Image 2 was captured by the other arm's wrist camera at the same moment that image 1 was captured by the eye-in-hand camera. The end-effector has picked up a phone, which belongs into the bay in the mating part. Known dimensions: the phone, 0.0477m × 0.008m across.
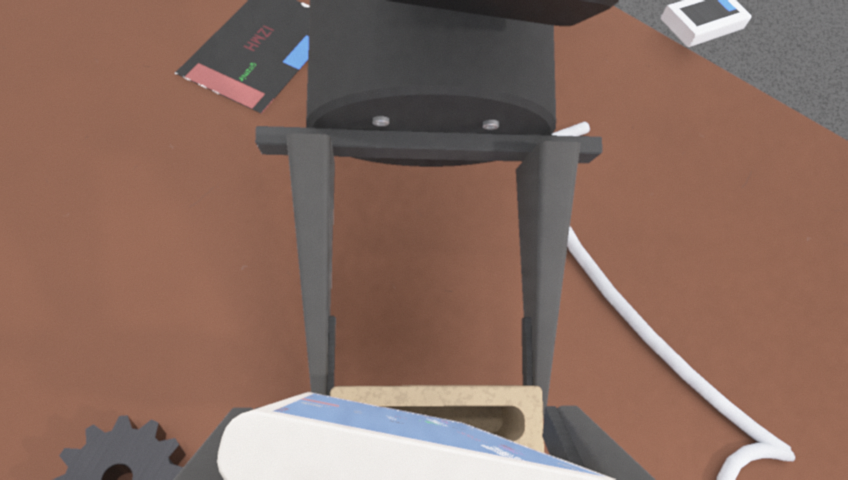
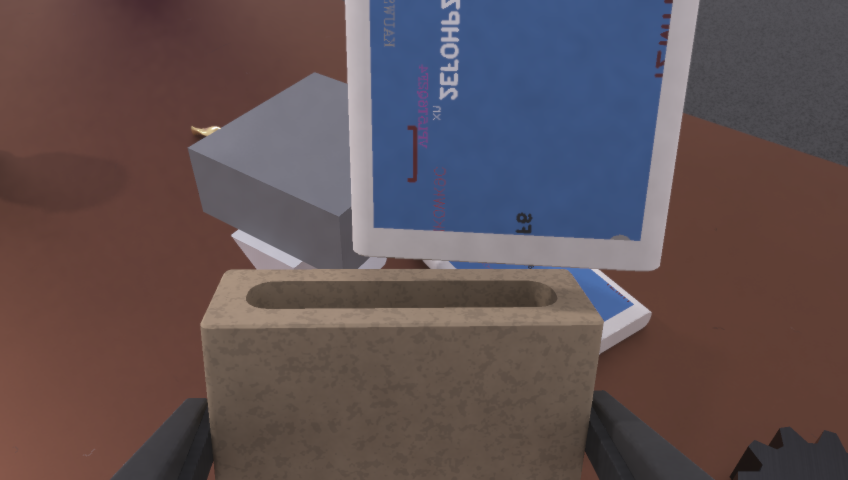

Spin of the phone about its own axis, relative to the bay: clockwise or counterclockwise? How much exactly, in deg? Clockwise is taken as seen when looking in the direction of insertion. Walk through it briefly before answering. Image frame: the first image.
Across its tip, its midline runs from (380, 438) to (387, 407)
Matched to the bay, that would run from (383, 438) to (384, 407)
So it's rolled about 11° clockwise
So: Clockwise, 11°
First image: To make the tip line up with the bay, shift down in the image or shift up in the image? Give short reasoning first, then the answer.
Tip at (383, 422), bay at (438, 424)
Gap along the axis ≈ 7.2 mm
Pushed straight in, it lands at (383, 421)
Its miss has a component of 3.1 px up in the image
Scale that way ≈ 3.7 px/mm
Offset = 3.1 / 3.7 = 0.8 mm
So: Down
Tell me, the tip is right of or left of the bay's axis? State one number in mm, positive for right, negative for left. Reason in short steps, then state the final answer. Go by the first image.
Tip at (383, 422), bay at (438, 424)
Gap along the axis ≈ 7.2 mm
Pushed straight in, it lands at (383, 421)
Its miss has a component of 54.9 px left
Scale that way ≈ 3.57 px/mm
Offset = 54.9 / 3.57 = 15.4 mm
So: -15.4
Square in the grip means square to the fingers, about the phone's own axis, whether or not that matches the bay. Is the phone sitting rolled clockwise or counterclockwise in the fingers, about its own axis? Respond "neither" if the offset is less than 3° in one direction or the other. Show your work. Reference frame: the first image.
Across its tip, its midline runs from (380, 438) to (387, 407)
Square in the fingers, that would run from (383, 438) to (384, 407)
So it's rolled about 11° clockwise
So: Clockwise
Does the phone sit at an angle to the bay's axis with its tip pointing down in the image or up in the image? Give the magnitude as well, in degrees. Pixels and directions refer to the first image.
0°
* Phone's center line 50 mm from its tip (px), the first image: (397, 438)
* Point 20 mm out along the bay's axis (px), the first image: (446, 429)
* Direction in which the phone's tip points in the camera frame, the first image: [-0.12, 0.20, 0.97]
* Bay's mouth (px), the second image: (404, 293)
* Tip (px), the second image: (502, 254)
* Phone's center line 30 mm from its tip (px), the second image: (513, 59)
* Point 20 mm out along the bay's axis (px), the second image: (407, 173)
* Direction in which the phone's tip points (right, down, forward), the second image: [-0.01, 0.93, 0.37]
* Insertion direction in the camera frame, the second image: [-0.04, 0.93, 0.37]
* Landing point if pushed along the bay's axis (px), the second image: (499, 295)
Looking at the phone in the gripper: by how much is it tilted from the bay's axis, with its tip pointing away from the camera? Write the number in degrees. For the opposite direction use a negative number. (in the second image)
0
